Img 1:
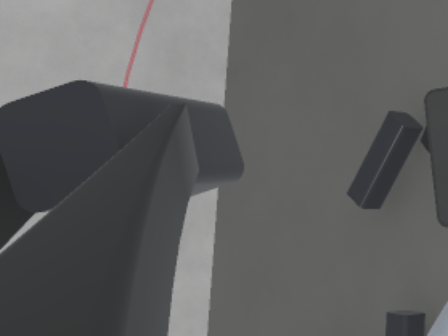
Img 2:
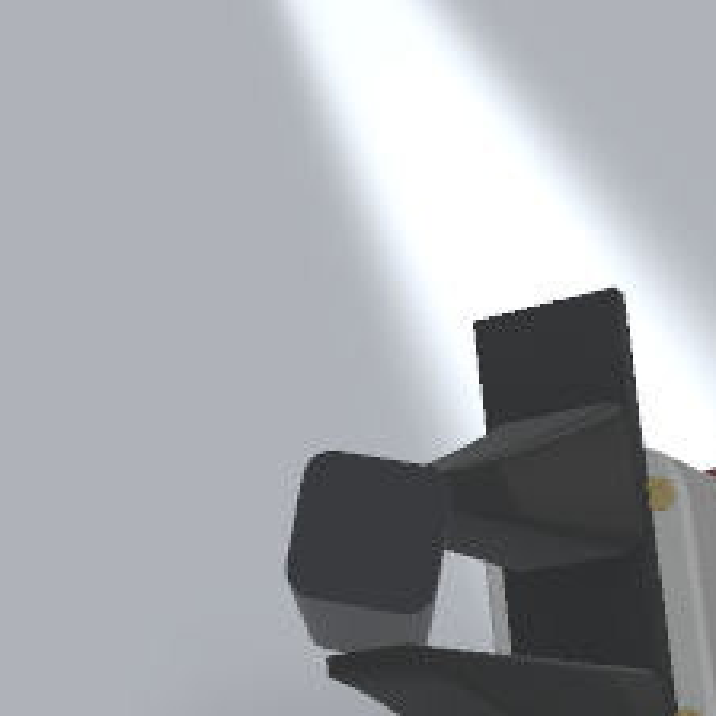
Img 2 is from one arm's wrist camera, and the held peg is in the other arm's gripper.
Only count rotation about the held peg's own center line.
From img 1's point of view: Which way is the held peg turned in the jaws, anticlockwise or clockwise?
anticlockwise

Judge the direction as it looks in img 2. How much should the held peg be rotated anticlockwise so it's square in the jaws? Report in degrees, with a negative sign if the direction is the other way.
17

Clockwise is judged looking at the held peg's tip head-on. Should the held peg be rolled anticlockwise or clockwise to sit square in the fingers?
anticlockwise
